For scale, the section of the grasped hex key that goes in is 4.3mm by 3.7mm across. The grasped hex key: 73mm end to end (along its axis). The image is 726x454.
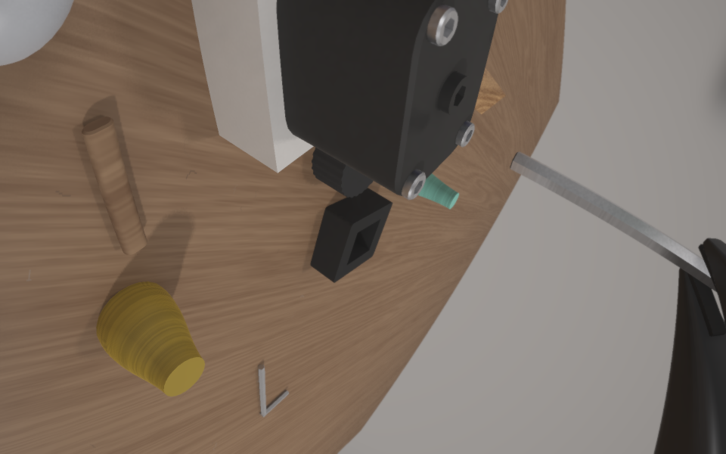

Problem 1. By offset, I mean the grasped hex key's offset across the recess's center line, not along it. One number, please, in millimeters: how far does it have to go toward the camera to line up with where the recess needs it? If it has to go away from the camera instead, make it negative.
+3 mm

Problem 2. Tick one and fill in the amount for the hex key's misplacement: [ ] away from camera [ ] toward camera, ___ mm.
Away from camera, 3 mm

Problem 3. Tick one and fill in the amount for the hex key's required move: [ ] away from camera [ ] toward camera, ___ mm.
Toward camera, 3 mm

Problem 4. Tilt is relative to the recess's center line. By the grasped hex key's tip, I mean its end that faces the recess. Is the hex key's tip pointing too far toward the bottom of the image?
Yes

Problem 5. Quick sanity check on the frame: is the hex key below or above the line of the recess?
Below

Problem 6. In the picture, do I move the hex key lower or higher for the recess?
Move it higher in the picture.

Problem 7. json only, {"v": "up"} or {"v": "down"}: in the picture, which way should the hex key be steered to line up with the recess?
{"v": "up"}
